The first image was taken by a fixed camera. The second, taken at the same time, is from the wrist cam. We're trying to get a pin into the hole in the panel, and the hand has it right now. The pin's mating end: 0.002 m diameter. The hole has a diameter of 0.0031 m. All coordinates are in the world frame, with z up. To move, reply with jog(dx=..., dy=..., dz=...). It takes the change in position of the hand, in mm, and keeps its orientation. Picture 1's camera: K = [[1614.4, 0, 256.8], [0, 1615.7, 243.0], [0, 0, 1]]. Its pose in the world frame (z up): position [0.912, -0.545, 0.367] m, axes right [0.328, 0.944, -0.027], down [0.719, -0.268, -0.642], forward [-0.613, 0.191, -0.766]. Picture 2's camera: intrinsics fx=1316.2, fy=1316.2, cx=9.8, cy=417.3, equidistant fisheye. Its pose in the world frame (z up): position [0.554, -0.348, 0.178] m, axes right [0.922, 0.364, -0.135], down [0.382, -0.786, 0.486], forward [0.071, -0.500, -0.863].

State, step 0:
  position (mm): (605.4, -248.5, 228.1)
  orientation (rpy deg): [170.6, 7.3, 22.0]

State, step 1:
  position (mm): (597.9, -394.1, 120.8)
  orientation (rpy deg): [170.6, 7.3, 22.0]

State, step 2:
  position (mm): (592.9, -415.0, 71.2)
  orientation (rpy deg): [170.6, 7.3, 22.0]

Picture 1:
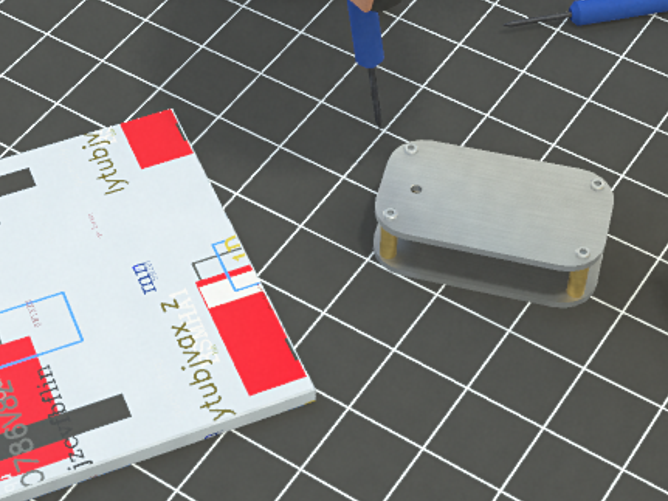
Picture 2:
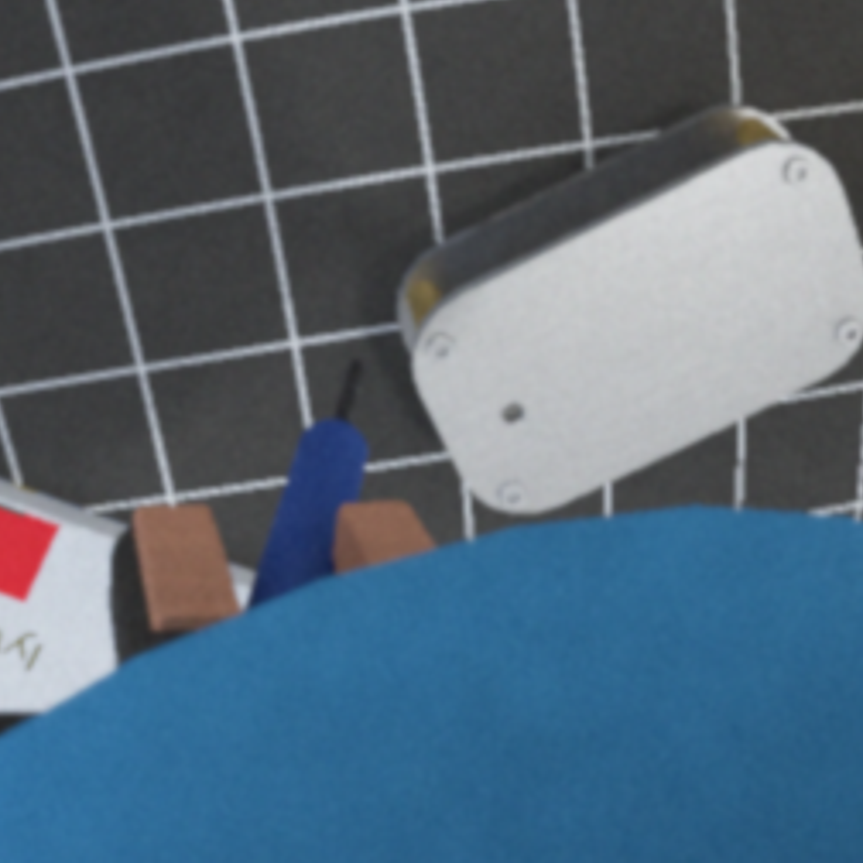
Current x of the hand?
592.9

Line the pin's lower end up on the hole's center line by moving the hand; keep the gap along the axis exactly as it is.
jog(dx=24.5, dy=1.5, dz=0.0)
